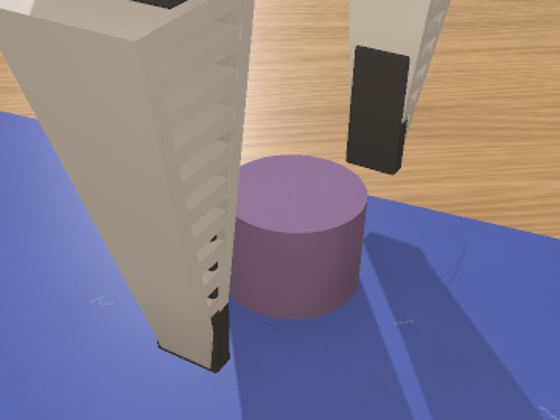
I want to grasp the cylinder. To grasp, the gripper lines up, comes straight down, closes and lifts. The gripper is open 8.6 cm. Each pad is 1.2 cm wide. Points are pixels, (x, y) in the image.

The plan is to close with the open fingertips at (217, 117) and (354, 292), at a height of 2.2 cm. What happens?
It's held firmly, and lifts cleanly.
